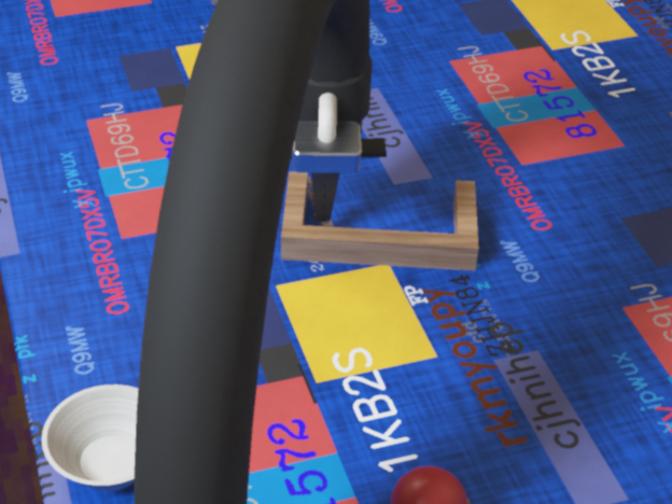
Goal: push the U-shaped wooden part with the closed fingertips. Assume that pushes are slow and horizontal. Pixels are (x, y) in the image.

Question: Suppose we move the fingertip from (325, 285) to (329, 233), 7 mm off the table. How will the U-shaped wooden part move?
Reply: It slides, and turns clockwise by about 15° (seen from above).
